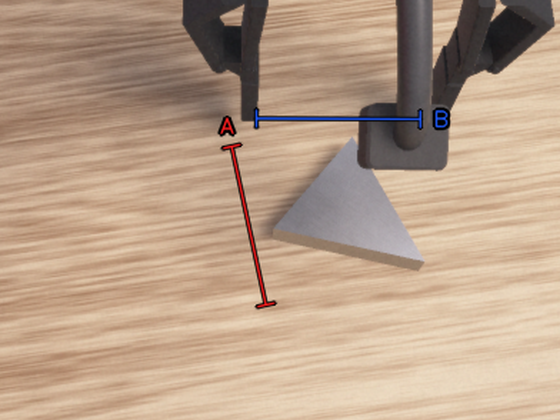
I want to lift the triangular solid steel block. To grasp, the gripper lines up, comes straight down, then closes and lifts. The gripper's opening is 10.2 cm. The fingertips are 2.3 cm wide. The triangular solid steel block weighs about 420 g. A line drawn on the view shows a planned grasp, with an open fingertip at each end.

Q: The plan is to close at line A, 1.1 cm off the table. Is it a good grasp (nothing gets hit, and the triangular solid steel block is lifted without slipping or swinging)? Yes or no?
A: No
